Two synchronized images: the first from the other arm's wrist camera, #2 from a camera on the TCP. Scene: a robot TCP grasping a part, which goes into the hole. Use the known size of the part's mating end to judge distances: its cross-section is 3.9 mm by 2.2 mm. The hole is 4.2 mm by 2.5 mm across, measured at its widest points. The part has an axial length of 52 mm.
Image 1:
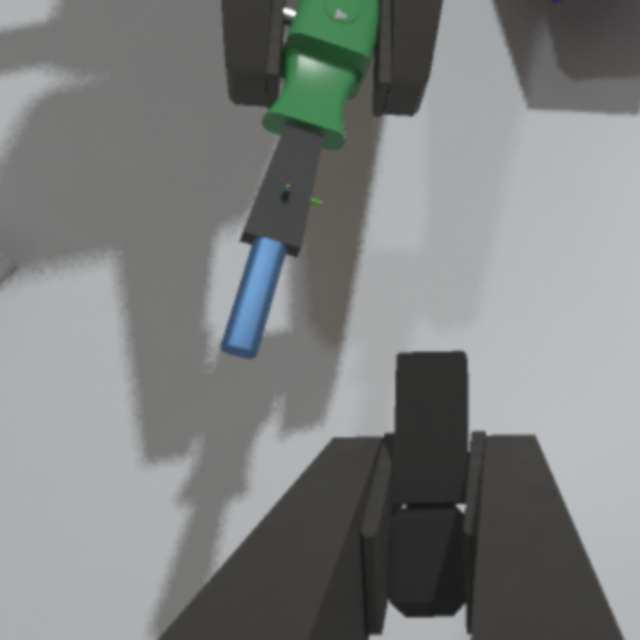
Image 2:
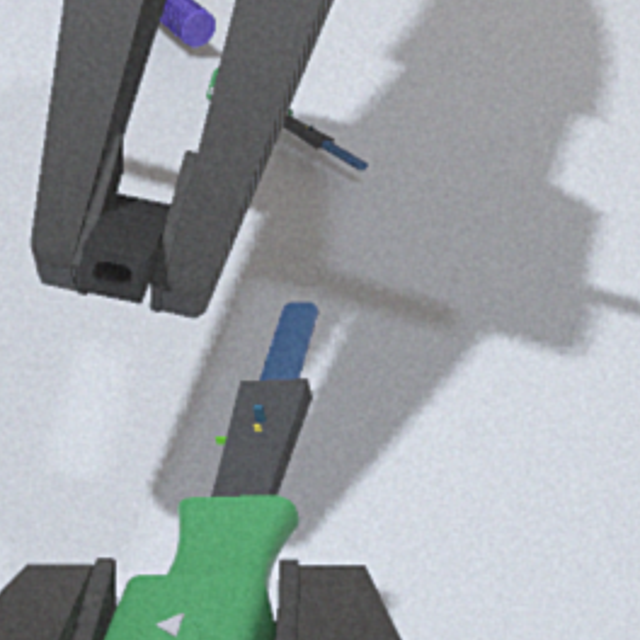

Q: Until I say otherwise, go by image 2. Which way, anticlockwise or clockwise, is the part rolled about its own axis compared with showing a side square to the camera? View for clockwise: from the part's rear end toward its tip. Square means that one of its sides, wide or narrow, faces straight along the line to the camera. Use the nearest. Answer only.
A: Anticlockwise
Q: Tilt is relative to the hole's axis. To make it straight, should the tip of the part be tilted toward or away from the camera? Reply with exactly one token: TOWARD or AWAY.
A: AWAY
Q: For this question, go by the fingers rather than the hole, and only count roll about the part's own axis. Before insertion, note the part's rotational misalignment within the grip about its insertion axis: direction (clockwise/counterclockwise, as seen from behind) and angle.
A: Counterclockwise, 11°
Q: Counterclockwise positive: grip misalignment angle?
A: +11°
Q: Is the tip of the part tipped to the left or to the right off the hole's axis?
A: Right
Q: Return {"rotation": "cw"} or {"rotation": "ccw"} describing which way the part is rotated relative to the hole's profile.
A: {"rotation": "ccw"}
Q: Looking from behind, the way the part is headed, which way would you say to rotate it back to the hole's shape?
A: Clockwise.
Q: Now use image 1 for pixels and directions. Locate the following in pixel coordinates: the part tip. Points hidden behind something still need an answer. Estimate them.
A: (238,352)
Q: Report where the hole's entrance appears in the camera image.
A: (433,355)
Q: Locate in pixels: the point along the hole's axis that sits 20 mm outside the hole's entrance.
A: (434,174)
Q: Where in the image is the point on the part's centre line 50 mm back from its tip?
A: (336,22)
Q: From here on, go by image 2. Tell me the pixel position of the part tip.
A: (300,310)
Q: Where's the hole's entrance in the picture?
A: (112,274)
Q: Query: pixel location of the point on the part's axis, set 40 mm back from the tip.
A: (209,609)
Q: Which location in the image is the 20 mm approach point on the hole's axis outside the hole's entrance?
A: (76,341)
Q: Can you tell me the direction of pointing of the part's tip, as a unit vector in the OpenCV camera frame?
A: [0.18, -0.44, 0.88]
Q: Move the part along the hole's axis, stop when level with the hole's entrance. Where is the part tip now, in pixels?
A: (300,308)
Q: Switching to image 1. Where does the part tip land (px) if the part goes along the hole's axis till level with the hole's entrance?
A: (237,358)
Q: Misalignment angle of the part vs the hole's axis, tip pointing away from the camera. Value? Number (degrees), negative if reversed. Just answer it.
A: -16
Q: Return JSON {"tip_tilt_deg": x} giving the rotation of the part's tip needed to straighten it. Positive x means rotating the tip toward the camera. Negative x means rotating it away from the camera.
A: {"tip_tilt_deg": -16}
